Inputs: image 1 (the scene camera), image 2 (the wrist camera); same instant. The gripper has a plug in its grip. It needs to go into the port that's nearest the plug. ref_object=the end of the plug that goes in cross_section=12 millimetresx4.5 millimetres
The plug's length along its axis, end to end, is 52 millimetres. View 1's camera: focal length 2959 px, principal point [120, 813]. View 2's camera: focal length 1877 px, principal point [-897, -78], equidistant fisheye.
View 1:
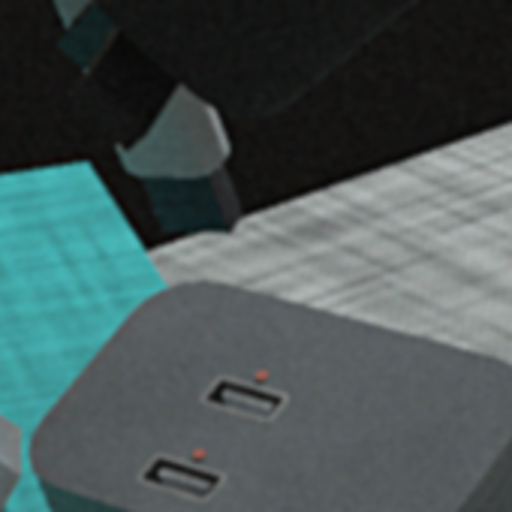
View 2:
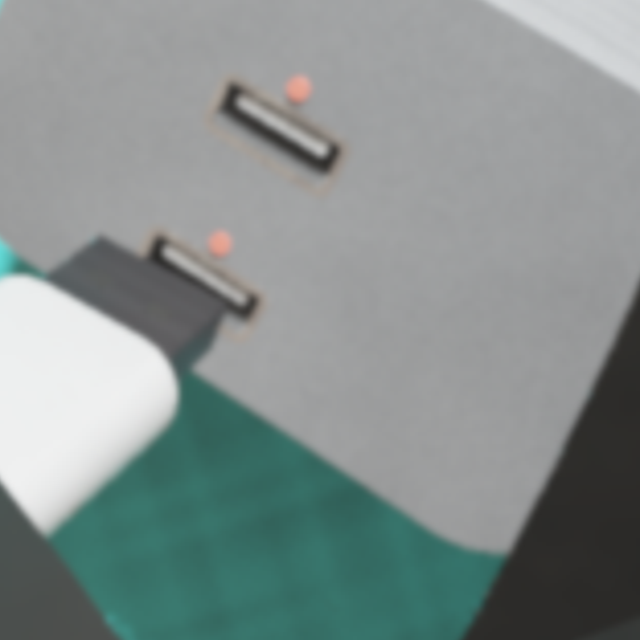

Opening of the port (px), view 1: [244, 399]
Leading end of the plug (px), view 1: [203, 224]
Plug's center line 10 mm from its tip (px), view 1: [182, 171]
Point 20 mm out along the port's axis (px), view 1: [213, 306]
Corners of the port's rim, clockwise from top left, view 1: [221, 379], [284, 398], [268, 419], [204, 400]
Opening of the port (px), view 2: [276, 134]
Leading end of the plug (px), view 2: [156, 291]
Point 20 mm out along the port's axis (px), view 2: [201, 229]
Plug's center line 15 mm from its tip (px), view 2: [58, 371]
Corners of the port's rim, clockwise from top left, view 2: [230, 79], [343, 147], [321, 190], [210, 122]
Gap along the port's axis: 3.5 cm
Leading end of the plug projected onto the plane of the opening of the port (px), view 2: [294, 117]
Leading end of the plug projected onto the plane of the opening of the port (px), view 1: [257, 389]

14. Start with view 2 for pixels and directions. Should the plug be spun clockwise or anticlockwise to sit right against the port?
clockwise

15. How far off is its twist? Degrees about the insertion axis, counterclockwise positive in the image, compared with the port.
+8.5

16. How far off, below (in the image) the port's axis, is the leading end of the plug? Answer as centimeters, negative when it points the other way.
-0.2

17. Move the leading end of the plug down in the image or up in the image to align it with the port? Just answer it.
Down

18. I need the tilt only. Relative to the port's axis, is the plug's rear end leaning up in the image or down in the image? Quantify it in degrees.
1.6° up

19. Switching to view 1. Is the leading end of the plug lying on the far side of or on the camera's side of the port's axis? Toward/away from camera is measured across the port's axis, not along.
Far side

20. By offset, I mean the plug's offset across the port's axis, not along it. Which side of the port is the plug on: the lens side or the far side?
the far side
